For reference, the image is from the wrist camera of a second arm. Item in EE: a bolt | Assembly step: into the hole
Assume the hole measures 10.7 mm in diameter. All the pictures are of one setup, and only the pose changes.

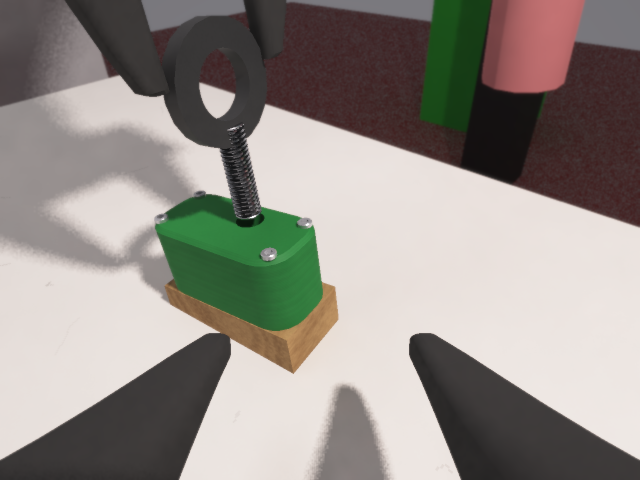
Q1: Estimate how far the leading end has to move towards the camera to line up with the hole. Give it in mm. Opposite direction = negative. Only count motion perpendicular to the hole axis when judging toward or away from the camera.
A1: 0
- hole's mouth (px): [250, 219]
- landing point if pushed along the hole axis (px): [250, 219]
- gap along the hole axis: 3 mm

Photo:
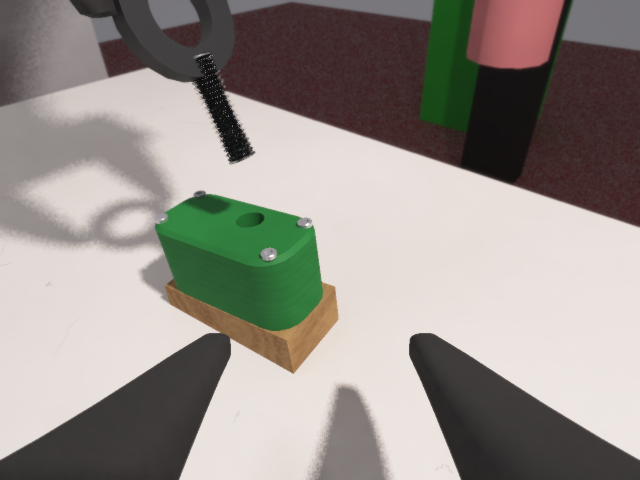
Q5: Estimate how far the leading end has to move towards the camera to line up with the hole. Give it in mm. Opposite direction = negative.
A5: -3
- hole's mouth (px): [250, 219]
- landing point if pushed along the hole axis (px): [256, 223]
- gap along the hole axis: 25 mm

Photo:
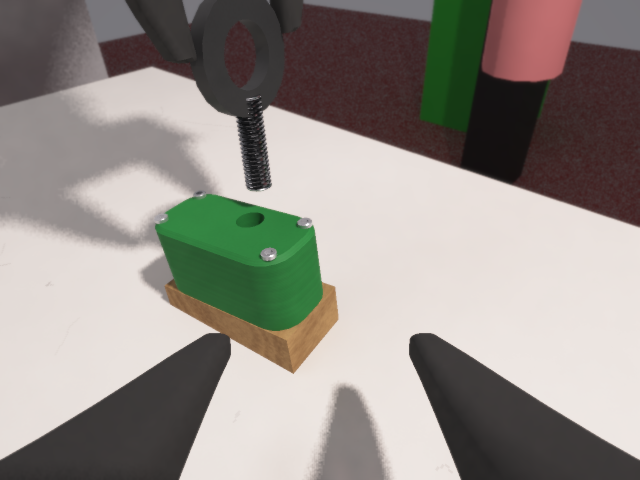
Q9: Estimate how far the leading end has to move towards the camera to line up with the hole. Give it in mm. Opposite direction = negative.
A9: +9
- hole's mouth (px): [250, 219]
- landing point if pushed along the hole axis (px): [263, 205]
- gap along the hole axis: 8 mm

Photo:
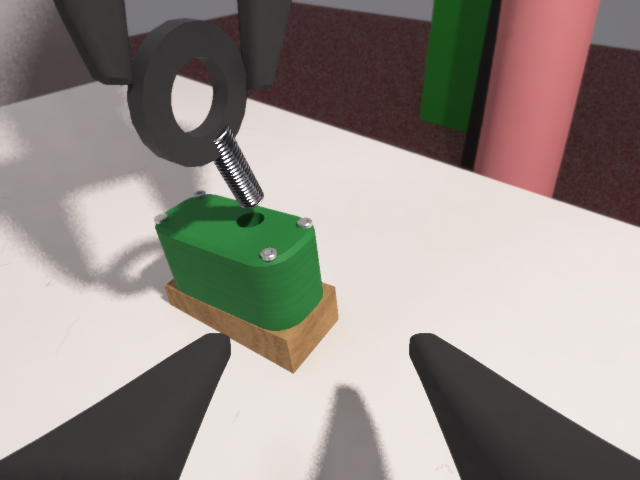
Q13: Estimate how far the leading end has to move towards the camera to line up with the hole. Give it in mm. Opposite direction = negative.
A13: +1
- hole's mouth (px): [250, 219]
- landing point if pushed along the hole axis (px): [255, 217]
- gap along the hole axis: 8 mm

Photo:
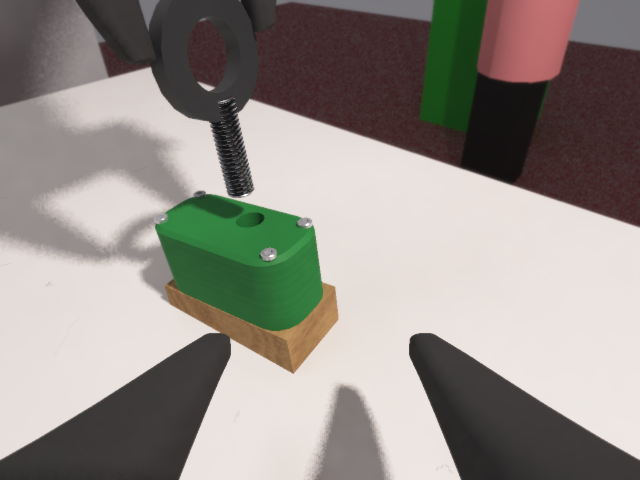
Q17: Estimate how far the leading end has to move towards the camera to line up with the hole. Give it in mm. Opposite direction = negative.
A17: +1
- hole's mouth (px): [250, 219]
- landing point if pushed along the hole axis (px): [247, 218]
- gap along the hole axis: 11 mm

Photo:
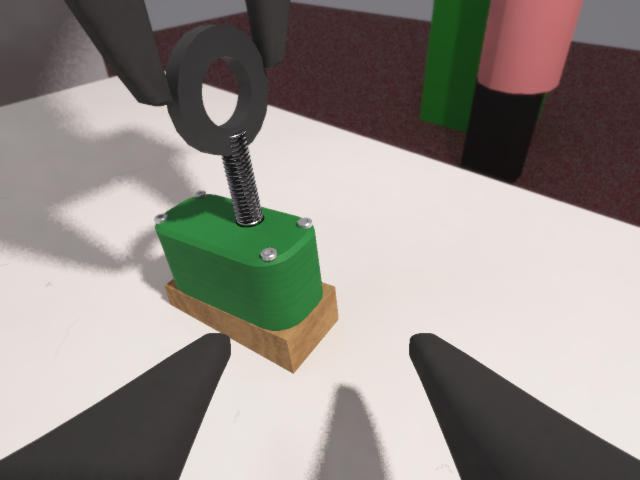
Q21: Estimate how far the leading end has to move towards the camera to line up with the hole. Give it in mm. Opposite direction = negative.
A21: 0
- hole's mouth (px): [250, 219]
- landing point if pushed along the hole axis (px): [250, 219]
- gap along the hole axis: 0 mm
